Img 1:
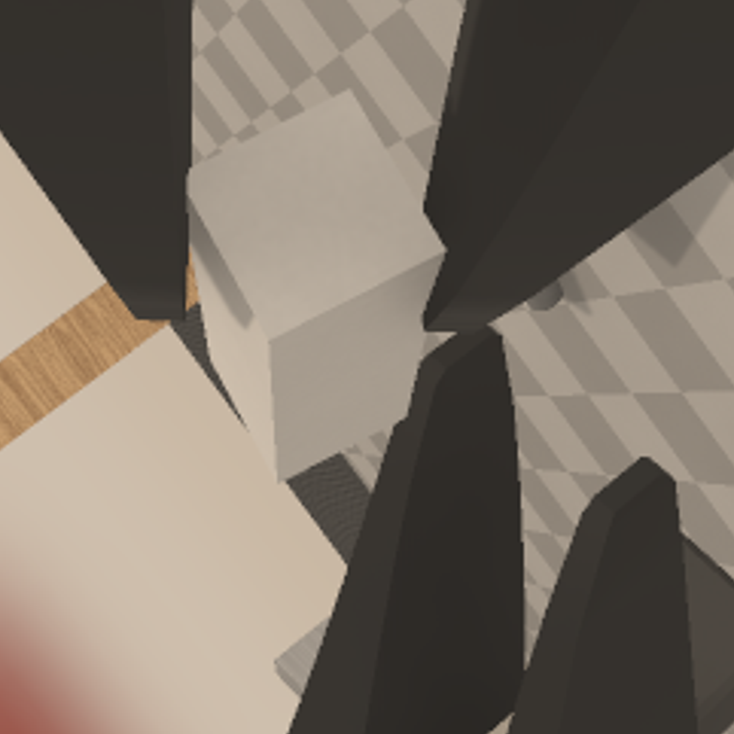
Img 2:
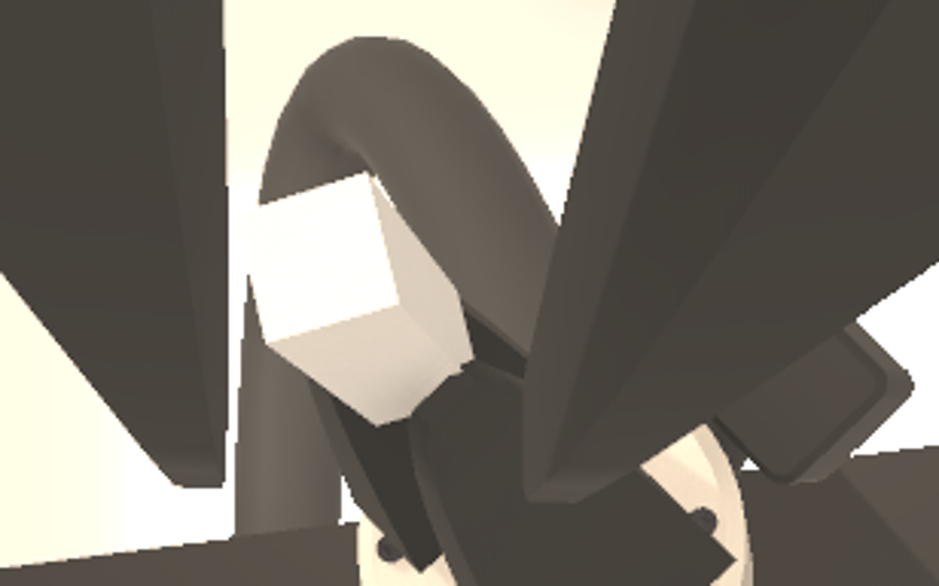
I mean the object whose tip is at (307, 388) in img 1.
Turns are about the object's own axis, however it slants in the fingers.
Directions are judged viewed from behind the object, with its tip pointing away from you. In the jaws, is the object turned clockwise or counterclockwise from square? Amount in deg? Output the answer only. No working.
Counterclockwise, 29.5 degrees
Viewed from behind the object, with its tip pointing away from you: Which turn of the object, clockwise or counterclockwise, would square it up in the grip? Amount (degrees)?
Clockwise, 29.5 degrees
